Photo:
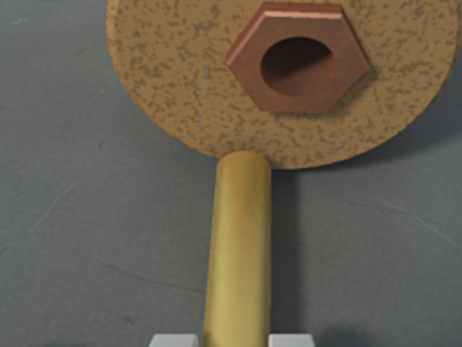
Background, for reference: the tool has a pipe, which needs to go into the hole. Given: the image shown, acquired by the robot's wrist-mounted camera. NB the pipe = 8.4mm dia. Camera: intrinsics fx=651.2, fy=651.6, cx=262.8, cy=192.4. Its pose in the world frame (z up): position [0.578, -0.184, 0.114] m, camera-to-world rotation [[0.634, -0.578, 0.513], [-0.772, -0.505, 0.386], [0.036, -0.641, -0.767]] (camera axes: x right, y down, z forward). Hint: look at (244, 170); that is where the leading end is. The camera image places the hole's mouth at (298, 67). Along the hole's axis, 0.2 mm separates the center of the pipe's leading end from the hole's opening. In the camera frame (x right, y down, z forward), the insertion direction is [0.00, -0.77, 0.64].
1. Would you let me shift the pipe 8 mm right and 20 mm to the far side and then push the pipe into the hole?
No. That move goes the wrong way. Move the pipe 8 mm right and 20 mm to the near side. Then slide it straight in.
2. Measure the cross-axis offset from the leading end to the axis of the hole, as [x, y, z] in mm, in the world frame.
[4.3, -5.2, 20.0]
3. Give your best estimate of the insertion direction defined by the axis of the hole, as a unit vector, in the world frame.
[0.78, 0.63, 0.00]
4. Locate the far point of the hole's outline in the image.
(296, 96)
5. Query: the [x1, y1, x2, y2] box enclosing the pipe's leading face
[216, 151, 271, 187]
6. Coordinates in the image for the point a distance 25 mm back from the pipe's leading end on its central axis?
(237, 313)
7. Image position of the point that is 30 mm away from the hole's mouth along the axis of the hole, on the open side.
(307, 259)
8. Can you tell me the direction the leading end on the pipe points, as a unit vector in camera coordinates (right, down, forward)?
[0.01, -0.76, 0.65]
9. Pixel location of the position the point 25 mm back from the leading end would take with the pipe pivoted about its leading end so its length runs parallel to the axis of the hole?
(239, 314)
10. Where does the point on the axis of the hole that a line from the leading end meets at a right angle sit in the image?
(298, 69)
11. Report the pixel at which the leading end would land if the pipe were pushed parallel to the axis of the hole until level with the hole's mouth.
(244, 169)
